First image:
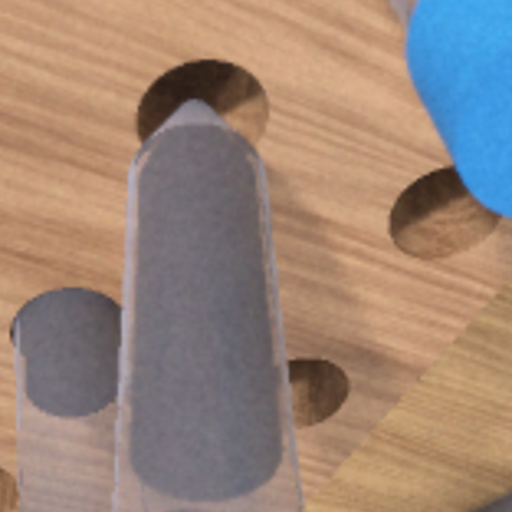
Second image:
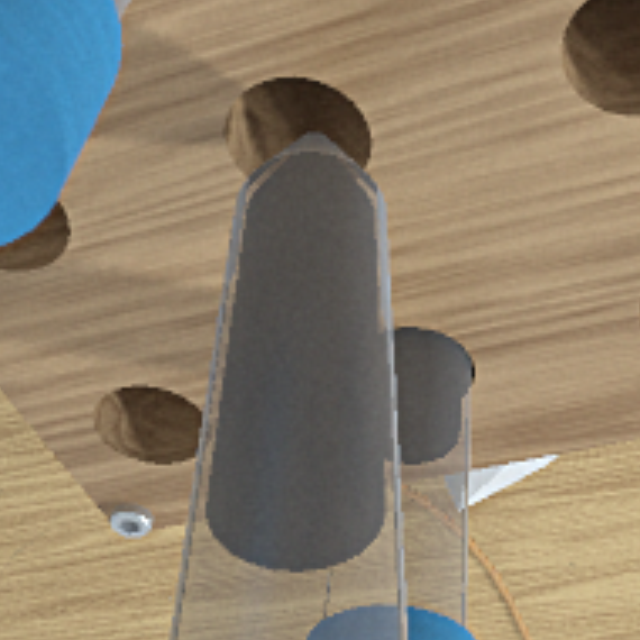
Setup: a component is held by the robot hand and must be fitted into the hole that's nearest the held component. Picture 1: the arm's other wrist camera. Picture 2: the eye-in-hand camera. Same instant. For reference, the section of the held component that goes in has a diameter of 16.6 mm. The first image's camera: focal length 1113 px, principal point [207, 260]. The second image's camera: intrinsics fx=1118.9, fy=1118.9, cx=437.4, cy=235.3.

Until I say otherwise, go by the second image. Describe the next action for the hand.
Tilt the component's back end 4 degrees to the left and 6 degrees further from the camera, pivoting on its tip. Shift the component 2.1 mm to the left. Then slide it straight in.
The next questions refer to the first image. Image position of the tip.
[194, 113]
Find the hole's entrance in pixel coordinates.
[202, 118]
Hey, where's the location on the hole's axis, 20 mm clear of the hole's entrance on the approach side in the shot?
[227, 213]
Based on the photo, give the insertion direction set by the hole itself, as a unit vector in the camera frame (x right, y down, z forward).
[-0.15, -0.66, 0.74]
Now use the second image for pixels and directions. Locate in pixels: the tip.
[314, 147]
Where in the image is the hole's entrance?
[298, 140]
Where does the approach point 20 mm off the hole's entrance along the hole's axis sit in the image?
[273, 246]
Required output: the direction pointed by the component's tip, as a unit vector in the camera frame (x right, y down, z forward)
[-0.06, -0.57, 0.82]
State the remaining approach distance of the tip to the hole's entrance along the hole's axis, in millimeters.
1.2 mm
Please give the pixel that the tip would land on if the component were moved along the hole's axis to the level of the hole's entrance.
[315, 142]
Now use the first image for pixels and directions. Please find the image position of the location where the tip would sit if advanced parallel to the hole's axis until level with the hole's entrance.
[193, 108]
